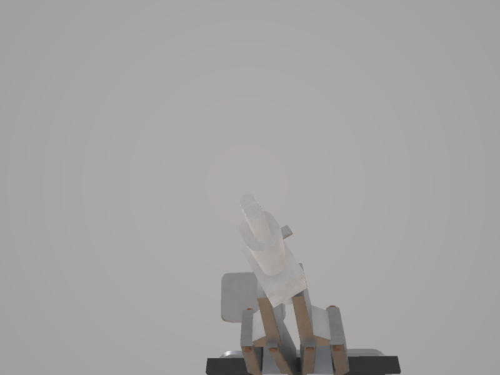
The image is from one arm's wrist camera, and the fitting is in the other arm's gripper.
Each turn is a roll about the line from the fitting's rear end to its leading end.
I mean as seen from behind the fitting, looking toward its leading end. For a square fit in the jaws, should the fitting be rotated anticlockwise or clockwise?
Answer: Anticlockwise
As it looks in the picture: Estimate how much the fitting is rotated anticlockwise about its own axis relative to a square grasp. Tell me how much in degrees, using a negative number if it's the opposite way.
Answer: 28
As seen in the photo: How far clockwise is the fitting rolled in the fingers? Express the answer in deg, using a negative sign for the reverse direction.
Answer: -28
